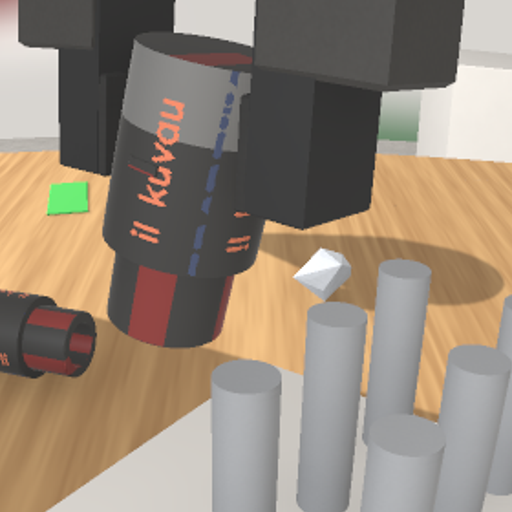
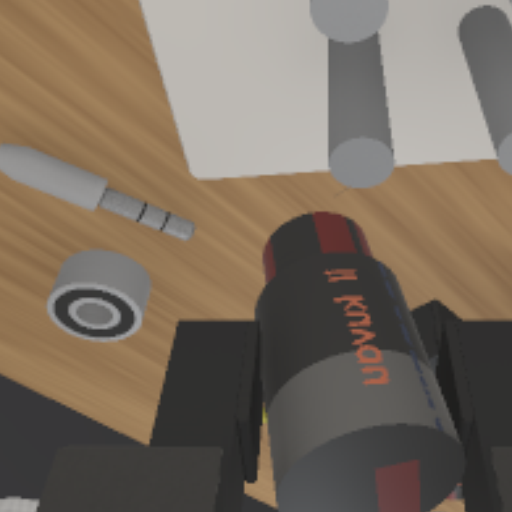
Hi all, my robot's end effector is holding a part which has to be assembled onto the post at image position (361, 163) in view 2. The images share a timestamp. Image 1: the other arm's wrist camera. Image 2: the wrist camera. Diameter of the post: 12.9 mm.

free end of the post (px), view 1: (246, 376)
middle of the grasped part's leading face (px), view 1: (164, 318)
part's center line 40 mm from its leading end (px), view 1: (210, 93)
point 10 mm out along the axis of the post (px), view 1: (247, 326)
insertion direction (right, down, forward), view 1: [-0.03, 0.84, 0.54]
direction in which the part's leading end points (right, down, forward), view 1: [-0.22, 0.80, 0.55]
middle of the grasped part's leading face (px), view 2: (315, 252)
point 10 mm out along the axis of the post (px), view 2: (363, 198)
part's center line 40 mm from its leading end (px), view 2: (361, 439)
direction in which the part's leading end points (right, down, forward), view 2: [-0.18, -0.54, 0.82]
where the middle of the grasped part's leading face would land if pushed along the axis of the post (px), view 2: (316, 206)
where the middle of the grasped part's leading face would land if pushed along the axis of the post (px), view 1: (166, 383)
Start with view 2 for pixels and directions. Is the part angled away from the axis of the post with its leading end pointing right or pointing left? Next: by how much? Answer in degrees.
left, 10 degrees
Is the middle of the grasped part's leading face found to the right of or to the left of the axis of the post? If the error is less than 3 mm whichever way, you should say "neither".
left
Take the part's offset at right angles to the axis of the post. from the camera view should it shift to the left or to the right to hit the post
to the right
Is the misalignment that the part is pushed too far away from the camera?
Yes
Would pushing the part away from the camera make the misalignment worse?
Yes
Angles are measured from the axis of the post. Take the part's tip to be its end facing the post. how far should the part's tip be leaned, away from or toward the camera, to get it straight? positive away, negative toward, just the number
-5°
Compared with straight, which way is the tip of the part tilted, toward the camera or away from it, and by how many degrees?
Away from the camera, 5°
